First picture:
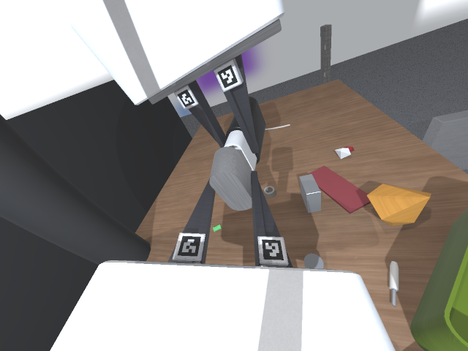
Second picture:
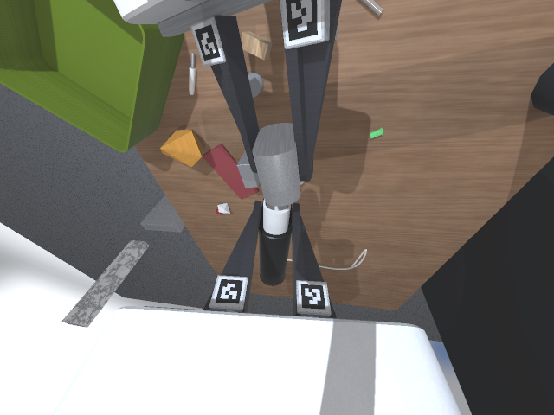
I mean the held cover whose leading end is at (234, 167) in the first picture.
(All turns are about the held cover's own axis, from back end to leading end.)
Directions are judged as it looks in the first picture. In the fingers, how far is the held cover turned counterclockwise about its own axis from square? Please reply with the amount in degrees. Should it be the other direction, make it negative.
28.0
